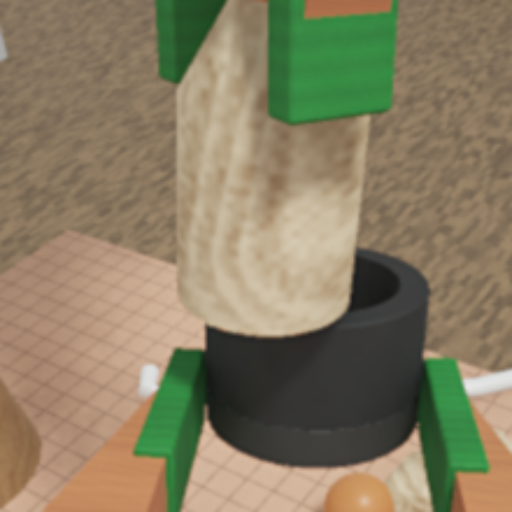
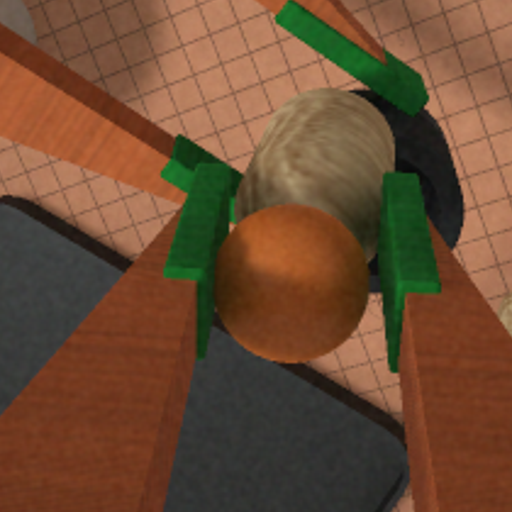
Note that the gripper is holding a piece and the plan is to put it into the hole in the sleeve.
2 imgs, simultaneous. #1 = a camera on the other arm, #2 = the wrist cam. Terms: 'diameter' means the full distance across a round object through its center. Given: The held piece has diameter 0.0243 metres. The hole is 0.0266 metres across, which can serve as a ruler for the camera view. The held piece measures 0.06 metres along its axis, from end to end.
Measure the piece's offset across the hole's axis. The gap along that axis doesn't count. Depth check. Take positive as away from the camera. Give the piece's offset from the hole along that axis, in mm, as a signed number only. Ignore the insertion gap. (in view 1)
-16

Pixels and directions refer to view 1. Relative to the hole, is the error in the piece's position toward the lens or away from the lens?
Toward the lens

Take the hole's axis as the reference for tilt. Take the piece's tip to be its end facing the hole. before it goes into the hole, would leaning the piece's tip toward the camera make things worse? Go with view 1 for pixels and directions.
no

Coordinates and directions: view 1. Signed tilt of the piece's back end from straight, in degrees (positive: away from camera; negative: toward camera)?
-5°

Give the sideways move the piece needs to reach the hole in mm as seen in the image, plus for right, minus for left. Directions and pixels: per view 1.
+8 mm

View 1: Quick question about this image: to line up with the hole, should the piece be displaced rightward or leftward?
It should be displaced rightward.

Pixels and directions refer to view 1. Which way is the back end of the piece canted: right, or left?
It's canted right.
